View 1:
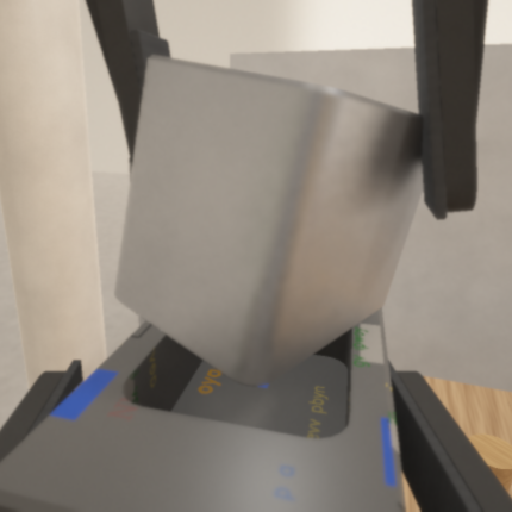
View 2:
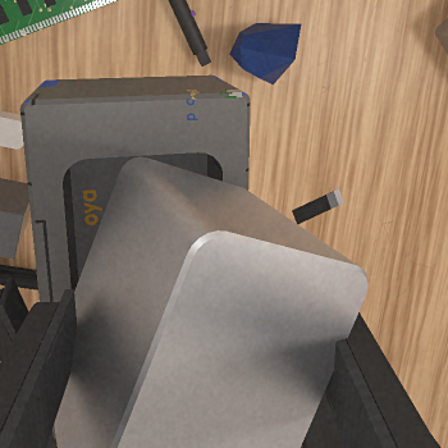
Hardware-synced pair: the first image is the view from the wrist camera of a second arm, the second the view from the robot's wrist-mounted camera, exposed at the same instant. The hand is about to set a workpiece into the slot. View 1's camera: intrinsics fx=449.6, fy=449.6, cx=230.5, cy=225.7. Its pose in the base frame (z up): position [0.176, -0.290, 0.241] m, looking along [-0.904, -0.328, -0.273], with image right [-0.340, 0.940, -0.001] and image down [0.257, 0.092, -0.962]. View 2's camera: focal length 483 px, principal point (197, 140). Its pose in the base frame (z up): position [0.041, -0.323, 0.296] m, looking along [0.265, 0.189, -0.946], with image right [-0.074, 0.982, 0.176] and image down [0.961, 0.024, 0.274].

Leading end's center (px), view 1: (264, 299)
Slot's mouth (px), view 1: (259, 333)
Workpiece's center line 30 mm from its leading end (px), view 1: (302, 147)
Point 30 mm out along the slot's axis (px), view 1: (263, 182)
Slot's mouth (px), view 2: (148, 267)
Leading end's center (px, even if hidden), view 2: (153, 281)
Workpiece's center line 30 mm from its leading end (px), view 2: (207, 370)
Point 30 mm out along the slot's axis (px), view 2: (161, 354)
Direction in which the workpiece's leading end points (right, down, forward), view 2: [-0.37, -0.22, 0.90]
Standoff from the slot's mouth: 7.0 mm
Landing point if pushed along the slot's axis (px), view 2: (150, 265)
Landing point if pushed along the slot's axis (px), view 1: (263, 332)

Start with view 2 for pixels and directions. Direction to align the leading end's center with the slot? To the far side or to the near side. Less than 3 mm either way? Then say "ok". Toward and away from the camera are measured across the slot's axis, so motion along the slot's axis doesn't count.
ok

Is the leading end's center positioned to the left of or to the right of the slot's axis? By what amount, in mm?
Right, 0.7 mm

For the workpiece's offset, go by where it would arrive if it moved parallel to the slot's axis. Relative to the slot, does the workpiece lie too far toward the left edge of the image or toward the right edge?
It lies too far toward the right edge.

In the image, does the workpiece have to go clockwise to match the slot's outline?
No.

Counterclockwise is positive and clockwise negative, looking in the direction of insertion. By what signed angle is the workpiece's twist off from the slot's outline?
-24°

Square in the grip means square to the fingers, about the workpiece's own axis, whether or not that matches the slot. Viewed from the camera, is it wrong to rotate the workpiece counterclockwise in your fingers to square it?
No

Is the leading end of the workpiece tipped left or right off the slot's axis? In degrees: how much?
Left, 12°

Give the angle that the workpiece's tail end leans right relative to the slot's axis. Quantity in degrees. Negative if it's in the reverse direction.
12

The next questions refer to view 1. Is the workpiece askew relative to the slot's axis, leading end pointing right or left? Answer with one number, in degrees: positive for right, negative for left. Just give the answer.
-12

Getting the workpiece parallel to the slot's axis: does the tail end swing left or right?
Left
